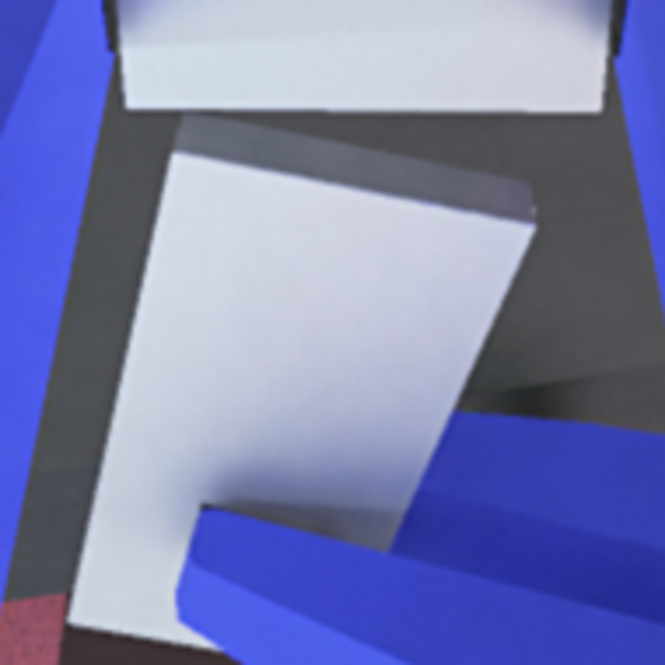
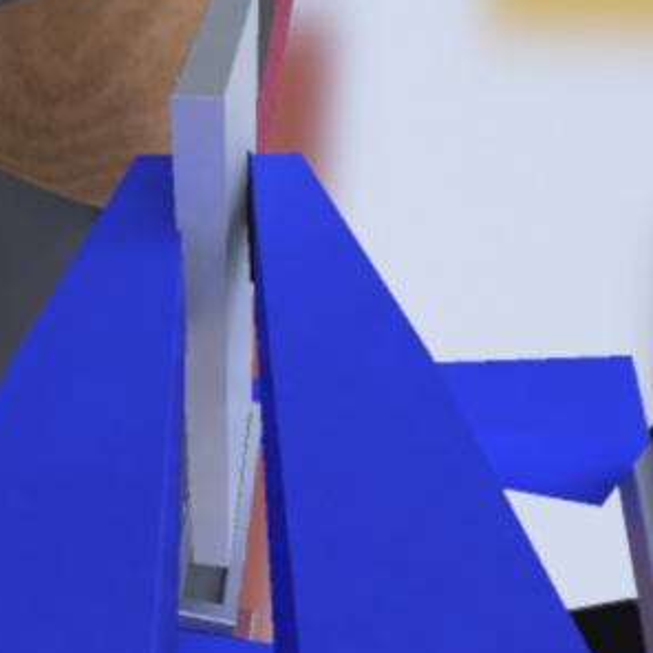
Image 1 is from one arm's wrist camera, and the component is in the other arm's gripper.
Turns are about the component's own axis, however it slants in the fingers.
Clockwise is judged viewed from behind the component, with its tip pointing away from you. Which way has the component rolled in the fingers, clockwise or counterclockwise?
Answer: Clockwise
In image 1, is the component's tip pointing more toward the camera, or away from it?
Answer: Toward
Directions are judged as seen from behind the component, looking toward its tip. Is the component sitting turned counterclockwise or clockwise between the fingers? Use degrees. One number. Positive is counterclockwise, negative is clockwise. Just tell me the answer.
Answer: -8
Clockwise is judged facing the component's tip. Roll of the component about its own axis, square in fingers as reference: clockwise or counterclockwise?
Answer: Counterclockwise
